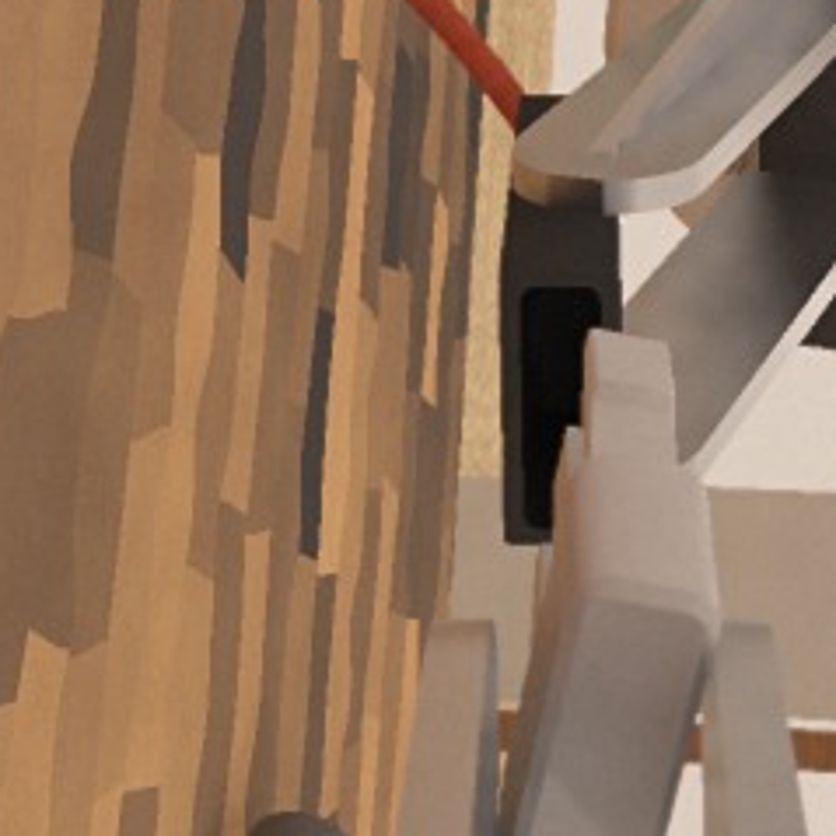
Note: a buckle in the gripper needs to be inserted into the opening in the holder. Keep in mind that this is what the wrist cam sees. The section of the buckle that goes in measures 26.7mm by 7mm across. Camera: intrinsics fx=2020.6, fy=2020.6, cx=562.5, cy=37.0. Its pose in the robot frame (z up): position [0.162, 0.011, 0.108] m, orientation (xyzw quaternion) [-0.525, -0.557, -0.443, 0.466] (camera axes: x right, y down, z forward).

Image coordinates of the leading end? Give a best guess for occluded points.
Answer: (600, 457)

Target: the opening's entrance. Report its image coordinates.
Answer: (561, 409)

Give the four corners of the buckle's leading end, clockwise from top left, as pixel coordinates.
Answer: (589, 327), (669, 343), (610, 582), (534, 568)

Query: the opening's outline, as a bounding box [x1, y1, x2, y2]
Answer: [518, 286, 602, 529]

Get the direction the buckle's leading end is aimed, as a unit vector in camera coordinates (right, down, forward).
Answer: [0.01, -0.27, 0.96]

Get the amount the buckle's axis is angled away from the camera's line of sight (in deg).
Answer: 28 degrees

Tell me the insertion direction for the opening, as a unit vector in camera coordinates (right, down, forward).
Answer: [0.01, -0.27, 0.96]

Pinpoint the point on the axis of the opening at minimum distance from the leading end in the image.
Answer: (555, 574)

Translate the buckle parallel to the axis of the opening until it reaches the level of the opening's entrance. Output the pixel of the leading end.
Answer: (599, 308)

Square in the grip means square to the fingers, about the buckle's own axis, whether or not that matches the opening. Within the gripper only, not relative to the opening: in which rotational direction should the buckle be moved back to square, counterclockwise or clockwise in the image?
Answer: Counterclockwise

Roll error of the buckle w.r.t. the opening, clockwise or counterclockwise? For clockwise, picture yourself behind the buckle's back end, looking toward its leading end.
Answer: Clockwise

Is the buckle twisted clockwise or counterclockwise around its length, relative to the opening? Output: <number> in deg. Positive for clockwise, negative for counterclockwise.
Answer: 12

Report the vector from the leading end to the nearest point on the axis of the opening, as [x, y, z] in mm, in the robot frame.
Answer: [11.0, 3.1, -4.4]

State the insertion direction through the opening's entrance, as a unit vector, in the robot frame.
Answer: [-0.32, 0.93, -0.15]

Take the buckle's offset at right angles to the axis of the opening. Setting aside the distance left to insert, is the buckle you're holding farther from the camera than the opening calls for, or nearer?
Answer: Nearer

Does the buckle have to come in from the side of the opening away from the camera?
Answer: No

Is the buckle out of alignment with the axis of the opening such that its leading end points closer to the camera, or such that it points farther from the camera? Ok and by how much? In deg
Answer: 0 degrees

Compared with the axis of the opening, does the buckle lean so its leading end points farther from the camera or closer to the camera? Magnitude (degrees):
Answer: 0 degrees

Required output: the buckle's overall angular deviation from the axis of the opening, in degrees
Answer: 0 degrees
